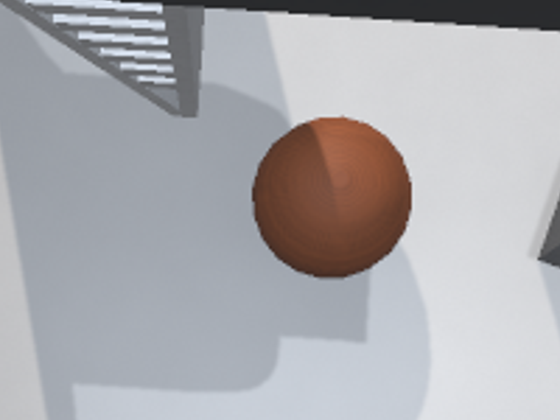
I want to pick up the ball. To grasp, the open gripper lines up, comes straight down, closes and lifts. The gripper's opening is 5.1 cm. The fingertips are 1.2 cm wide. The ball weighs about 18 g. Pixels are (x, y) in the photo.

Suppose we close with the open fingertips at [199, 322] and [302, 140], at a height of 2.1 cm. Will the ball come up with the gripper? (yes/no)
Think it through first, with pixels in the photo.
Way in: a finger hits the ball at [329, 136].
Answer: no
